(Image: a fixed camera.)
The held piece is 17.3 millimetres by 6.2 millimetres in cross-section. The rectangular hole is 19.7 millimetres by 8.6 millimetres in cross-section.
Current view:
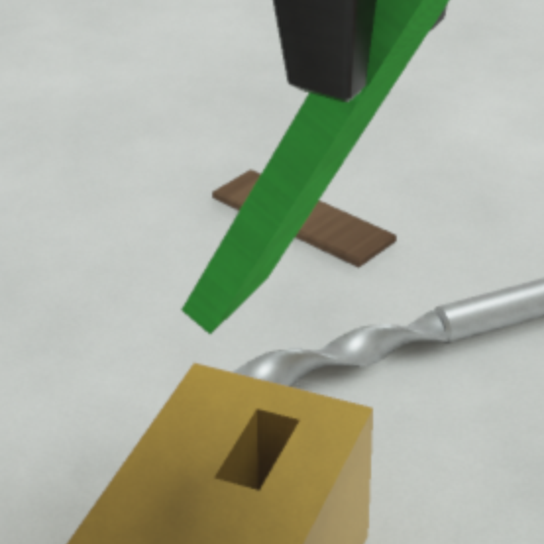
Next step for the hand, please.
Swing the held piece's back end 22° left and 18° to the far side, pivoting on its leading end. Twist it 10° counterclockwise, as seen from its back end. Move the held piece 5.1 mm right and 2.6 mm to the far side. Then guide it straight in.

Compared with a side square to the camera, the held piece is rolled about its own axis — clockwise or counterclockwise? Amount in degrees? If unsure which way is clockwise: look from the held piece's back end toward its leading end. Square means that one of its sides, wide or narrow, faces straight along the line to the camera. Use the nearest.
clockwise, 11°

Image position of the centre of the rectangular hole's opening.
(258, 448)

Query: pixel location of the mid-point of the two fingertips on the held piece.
(369, 57)

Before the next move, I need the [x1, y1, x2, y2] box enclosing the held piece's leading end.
[185, 263, 260, 332]

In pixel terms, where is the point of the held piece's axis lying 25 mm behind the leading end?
(281, 203)

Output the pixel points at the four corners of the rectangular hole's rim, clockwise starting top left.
(256, 408), (300, 419), (259, 490), (213, 477)

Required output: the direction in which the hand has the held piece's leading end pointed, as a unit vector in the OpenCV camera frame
[-0.36, 0.58, 0.73]

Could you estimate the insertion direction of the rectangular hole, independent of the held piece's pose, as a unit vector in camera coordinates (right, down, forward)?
[0.02, 0.82, 0.57]

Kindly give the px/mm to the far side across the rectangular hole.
3.8

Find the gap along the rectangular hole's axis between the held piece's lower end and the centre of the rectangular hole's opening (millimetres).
35.8 mm

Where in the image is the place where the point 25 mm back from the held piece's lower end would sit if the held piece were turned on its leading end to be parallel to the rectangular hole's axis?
(218, 164)

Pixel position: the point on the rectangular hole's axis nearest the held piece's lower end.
(254, 286)

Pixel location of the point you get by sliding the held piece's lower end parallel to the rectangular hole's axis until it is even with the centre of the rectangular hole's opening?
(229, 458)
